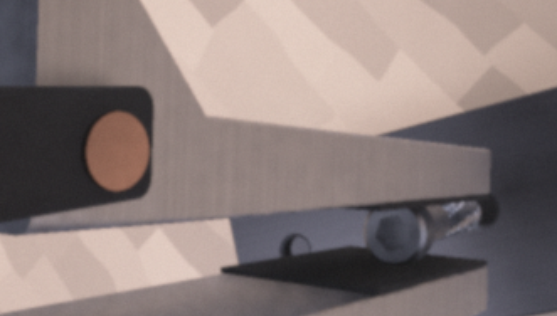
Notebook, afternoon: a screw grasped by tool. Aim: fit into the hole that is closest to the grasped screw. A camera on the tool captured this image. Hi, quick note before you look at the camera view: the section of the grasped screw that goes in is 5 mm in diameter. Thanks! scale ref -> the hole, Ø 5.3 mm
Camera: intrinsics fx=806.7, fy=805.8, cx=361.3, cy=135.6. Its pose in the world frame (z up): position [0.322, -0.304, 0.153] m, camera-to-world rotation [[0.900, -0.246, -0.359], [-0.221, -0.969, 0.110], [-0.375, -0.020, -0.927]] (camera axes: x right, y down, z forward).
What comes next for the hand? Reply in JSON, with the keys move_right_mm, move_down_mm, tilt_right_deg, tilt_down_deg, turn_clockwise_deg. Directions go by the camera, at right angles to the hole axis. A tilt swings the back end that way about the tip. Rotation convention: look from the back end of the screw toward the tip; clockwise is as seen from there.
{"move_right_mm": 0.1, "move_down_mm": 0.1, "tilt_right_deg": 0, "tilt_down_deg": 0, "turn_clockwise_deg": 0}
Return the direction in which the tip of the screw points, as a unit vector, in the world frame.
[0.00, 0.00, -1.00]
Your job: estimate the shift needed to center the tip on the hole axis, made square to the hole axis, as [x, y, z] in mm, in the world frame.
[0.1, -0.1, 0.0]
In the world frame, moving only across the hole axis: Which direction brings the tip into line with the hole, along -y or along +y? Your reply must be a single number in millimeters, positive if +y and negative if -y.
-0.1
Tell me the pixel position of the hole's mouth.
(480, 210)
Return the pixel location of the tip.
(465, 213)
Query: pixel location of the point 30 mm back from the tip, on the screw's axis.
(400, 231)
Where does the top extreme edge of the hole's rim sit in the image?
(480, 193)
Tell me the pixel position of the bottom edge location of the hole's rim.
(480, 226)
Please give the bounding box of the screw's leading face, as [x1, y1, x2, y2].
[450, 197, 481, 229]
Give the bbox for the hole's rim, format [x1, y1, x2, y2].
[464, 193, 496, 226]
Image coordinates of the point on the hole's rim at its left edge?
(464, 209)
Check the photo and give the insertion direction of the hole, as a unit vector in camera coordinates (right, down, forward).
[0.38, 0.02, 0.93]
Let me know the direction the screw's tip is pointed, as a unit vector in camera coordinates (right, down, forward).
[0.38, 0.02, 0.93]
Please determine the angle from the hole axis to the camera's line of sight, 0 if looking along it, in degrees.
14°
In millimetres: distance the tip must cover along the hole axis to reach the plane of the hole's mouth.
Can't tell exactly when looking along the axis: roughly 7 to 21 mm. A look from the side would settle it.
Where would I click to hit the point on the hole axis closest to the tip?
(466, 213)
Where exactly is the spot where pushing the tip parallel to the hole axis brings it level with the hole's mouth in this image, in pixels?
(479, 209)
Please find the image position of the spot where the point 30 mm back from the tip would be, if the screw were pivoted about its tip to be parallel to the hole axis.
(401, 230)
